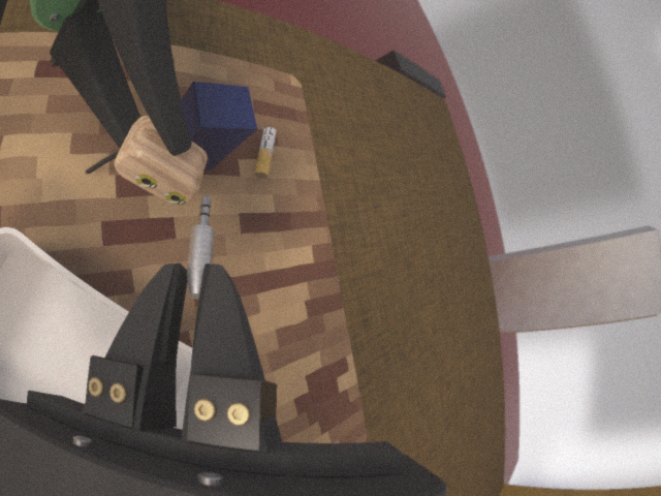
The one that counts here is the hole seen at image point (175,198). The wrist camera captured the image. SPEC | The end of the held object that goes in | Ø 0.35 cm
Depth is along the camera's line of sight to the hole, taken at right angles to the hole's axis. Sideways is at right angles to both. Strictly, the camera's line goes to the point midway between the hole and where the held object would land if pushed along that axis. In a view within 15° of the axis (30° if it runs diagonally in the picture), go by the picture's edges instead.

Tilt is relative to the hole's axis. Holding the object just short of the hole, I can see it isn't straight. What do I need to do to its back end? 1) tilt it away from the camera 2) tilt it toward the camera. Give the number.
1

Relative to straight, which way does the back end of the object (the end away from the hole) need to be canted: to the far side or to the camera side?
Far side

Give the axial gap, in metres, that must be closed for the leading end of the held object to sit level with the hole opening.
0.0069 m

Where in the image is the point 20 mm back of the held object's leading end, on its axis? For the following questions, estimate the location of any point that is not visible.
(201, 247)

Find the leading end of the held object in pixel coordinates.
(206, 197)

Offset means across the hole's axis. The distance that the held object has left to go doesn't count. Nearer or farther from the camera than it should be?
nearer

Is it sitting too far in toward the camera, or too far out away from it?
Too far in toward the camera

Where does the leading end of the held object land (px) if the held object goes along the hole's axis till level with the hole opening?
(210, 182)

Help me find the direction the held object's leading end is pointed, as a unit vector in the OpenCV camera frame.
[-0.12, -0.88, 0.47]

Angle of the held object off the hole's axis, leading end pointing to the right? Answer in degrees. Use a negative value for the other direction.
-5

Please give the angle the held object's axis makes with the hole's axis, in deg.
7 degrees
